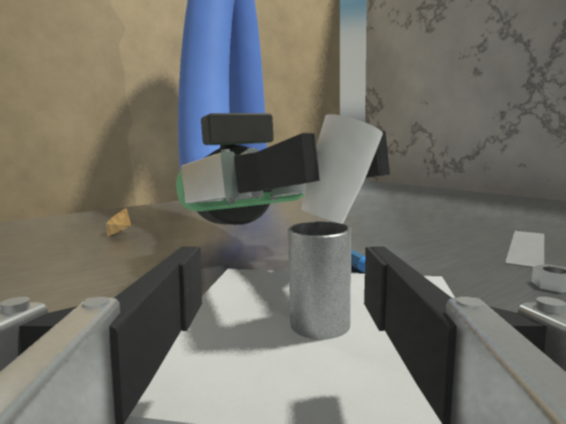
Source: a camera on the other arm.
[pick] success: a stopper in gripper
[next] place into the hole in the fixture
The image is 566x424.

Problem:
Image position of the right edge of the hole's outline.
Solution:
(347, 227)
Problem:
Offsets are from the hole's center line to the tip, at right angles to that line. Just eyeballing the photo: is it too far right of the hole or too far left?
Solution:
It's too far right.
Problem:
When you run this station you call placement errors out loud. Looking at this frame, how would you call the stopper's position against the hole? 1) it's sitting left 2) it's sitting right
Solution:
2
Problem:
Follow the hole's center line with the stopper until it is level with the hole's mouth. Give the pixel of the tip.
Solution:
(321, 228)
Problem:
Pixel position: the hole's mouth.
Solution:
(319, 228)
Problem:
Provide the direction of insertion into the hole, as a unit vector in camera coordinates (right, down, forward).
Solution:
[0.03, 0.98, 0.20]
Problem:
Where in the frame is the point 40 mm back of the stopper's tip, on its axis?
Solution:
(351, 132)
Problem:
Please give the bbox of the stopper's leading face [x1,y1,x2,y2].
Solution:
[301, 209, 342, 223]
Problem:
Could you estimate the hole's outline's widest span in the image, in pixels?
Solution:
57 px
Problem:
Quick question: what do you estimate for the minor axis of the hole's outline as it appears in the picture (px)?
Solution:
14 px
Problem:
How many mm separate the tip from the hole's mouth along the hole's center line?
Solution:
5.7 mm
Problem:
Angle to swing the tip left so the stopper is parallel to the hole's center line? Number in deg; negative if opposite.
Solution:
-20
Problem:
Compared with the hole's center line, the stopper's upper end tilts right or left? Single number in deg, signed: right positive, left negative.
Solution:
20
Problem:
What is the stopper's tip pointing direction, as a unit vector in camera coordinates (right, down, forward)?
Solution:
[-0.32, 0.94, 0.08]
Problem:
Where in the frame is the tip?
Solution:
(321, 216)
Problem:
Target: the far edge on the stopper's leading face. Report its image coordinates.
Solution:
(320, 214)
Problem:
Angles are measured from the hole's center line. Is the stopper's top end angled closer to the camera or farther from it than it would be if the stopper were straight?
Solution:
It's angled farther from the camera.
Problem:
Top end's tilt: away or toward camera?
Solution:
away
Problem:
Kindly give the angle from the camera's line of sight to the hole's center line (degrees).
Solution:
76°
